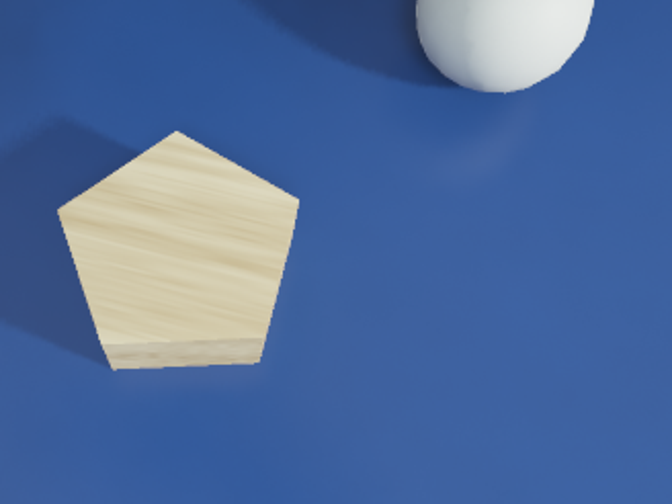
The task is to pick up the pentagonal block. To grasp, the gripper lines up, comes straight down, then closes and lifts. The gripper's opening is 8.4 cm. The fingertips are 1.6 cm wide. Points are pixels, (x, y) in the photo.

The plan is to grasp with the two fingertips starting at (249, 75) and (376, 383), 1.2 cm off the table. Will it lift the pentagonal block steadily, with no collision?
No
